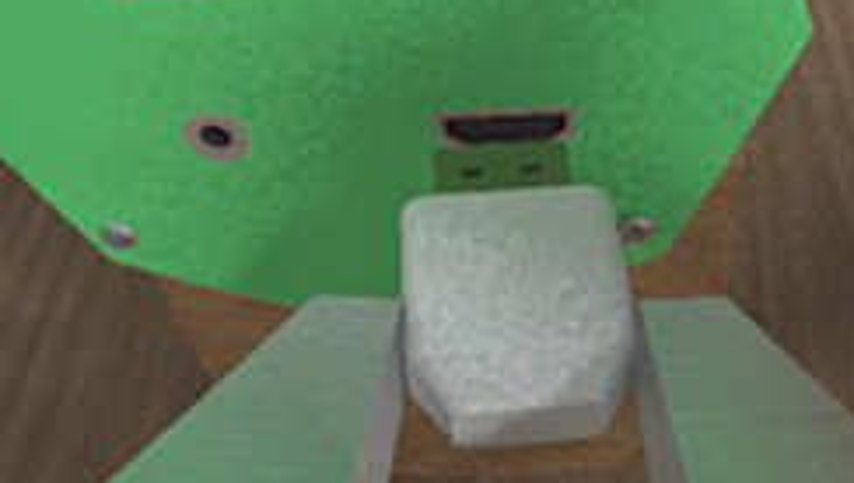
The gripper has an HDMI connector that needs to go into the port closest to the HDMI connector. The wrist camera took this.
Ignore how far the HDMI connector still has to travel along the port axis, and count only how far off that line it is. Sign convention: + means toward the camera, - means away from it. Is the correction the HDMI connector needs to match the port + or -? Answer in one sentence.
The correction is -.
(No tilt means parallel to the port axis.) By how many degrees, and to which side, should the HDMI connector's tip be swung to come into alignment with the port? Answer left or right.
6 degrees, right
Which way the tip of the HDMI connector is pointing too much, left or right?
It points too much to the left.
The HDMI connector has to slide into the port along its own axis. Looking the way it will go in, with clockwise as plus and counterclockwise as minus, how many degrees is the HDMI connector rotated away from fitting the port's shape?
+4°
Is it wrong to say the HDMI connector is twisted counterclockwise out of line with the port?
Yes
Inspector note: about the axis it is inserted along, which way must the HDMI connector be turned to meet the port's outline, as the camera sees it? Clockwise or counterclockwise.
counterclockwise
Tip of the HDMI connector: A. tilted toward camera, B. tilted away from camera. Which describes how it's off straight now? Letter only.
B
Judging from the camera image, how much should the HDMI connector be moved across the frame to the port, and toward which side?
0.7 mm toward the right
